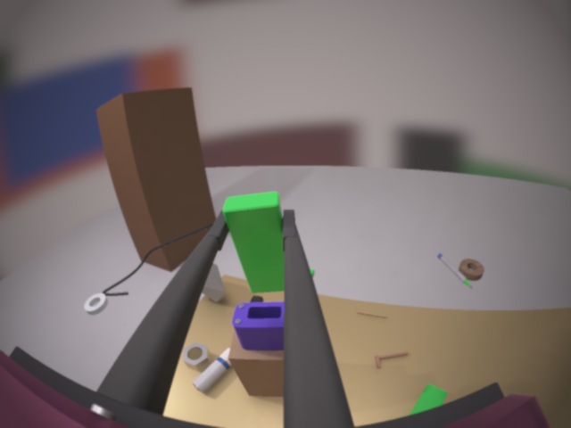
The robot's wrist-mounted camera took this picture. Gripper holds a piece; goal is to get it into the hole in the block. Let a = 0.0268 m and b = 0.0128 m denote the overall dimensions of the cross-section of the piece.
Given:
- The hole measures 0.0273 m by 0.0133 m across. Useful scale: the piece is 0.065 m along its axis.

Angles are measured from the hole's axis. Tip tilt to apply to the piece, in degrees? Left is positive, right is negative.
+3°
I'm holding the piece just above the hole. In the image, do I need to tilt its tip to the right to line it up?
No
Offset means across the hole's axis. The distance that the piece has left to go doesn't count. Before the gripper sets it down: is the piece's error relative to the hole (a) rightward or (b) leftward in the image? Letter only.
a
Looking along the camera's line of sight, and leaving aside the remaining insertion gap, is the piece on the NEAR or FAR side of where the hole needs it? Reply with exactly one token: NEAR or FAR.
NEAR
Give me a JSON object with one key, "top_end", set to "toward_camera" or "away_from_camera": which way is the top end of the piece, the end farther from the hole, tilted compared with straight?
{"top_end": "toward_camera"}
